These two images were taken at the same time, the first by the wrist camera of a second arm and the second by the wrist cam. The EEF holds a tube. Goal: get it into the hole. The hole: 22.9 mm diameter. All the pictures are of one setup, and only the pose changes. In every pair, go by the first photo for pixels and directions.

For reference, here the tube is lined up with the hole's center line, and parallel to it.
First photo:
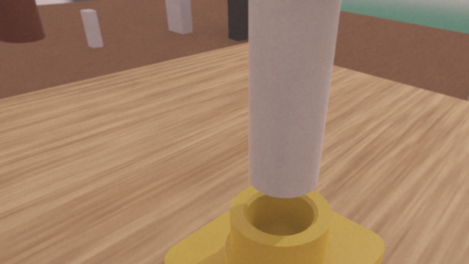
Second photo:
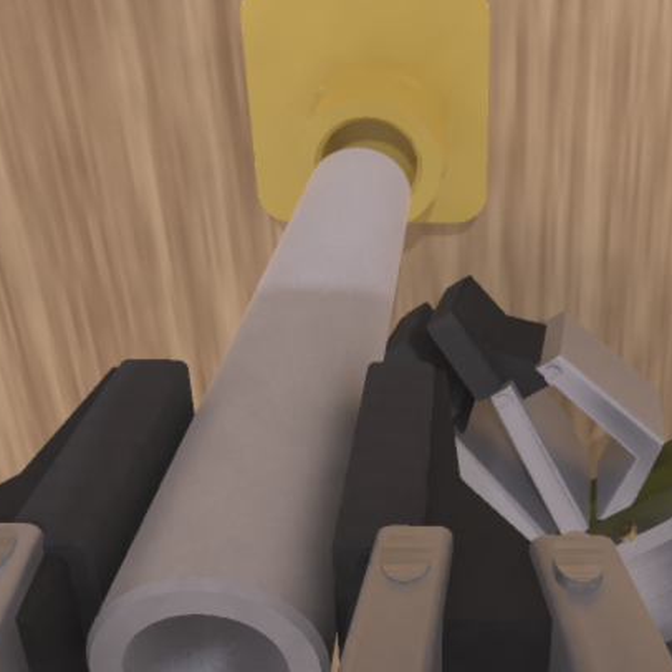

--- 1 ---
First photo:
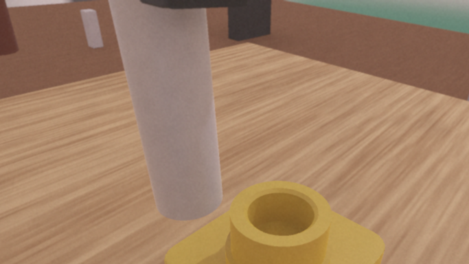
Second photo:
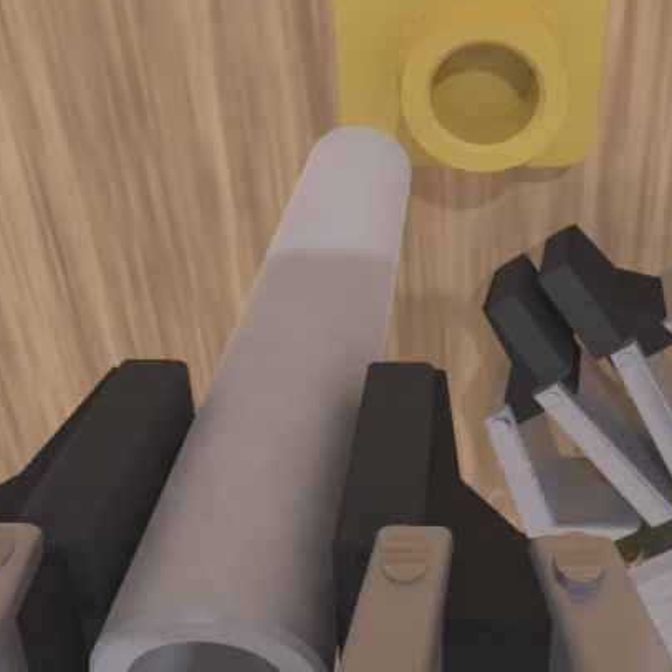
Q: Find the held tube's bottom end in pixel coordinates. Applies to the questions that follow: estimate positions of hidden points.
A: (189, 198)

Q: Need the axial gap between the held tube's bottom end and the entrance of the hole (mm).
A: 0.6 mm

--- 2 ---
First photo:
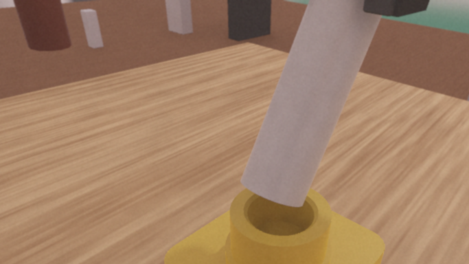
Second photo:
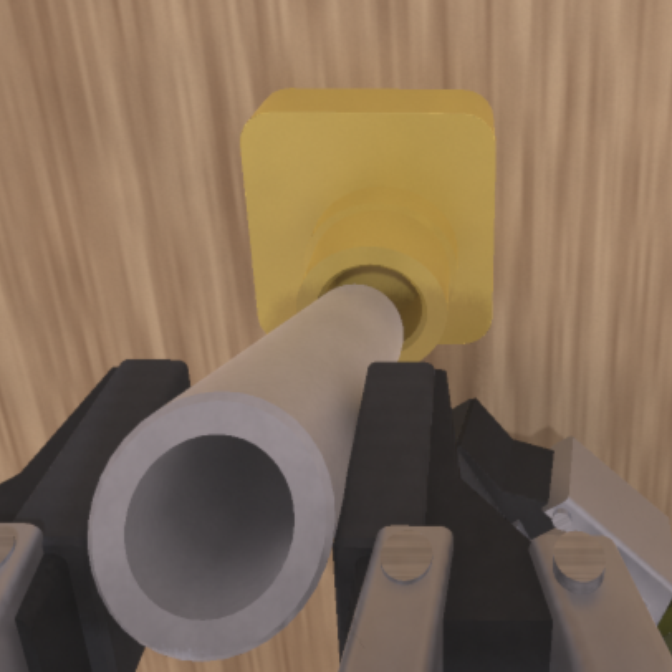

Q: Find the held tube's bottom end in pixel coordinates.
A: (272, 192)

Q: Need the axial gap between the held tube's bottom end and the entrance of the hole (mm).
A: 6.5 mm

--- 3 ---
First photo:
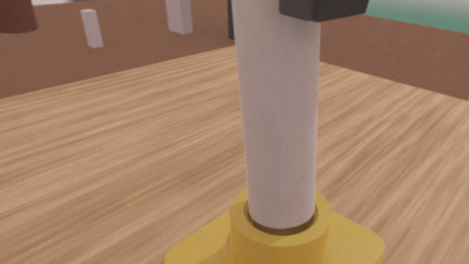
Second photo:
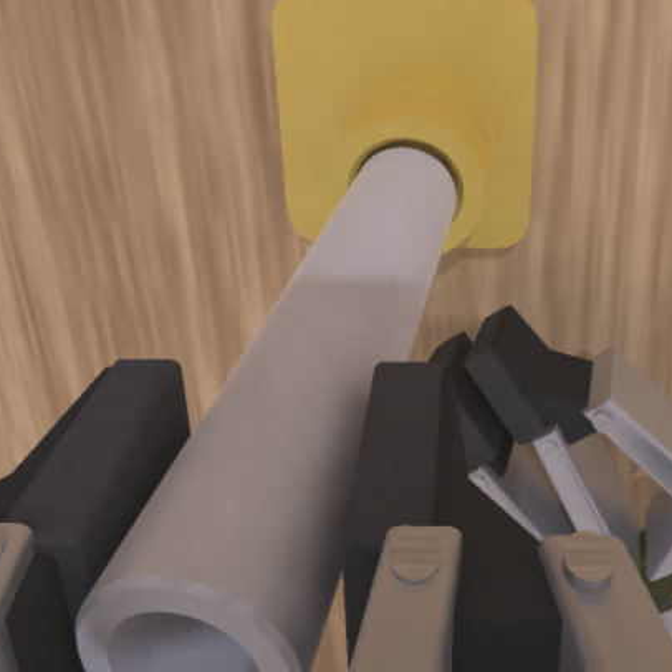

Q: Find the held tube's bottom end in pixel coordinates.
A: (281, 207)

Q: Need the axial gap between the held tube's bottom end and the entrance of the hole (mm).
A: 1.1 mm

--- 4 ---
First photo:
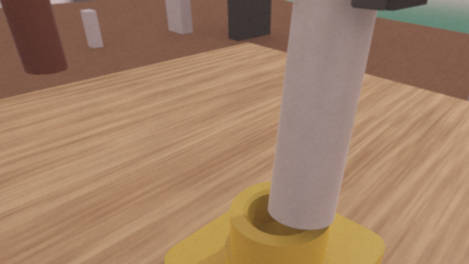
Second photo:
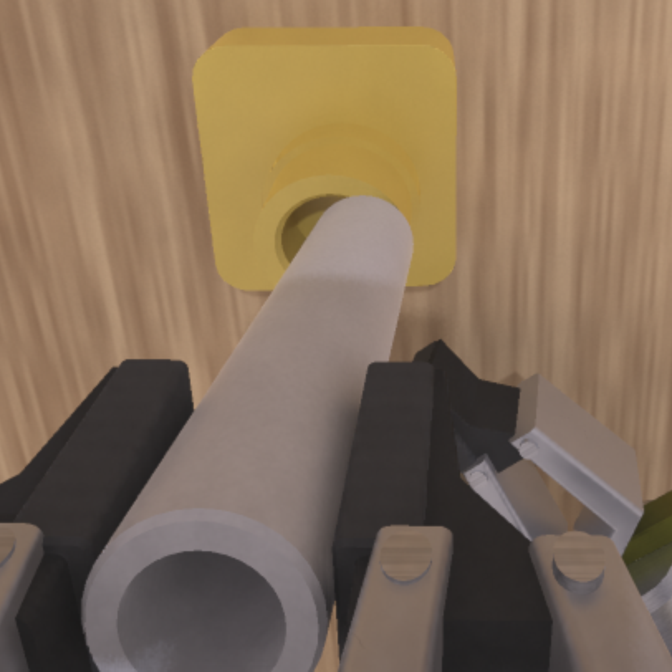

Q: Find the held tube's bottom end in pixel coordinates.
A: (301, 211)

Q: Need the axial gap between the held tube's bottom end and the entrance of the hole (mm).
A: 2.4 mm

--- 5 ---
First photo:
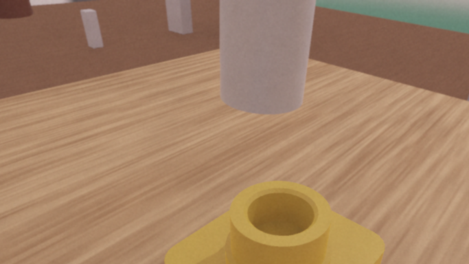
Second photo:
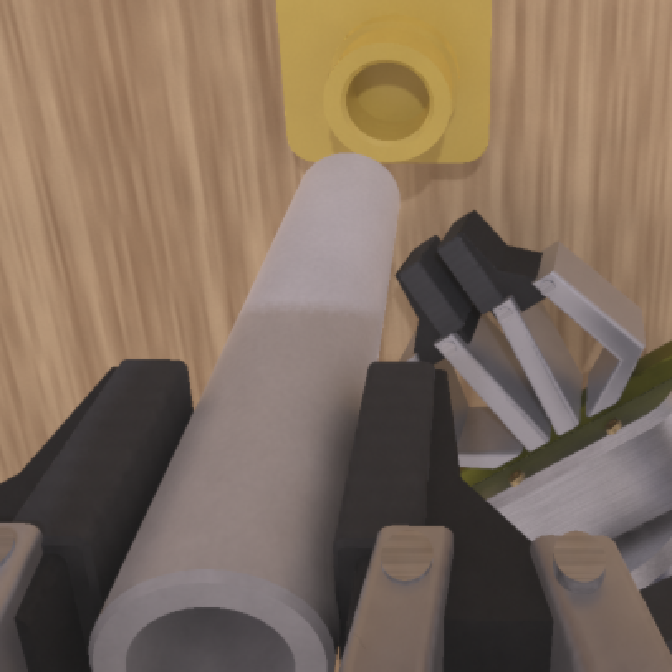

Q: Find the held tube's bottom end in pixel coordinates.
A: (261, 97)

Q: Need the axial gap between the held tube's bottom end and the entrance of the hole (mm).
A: 40.9 mm
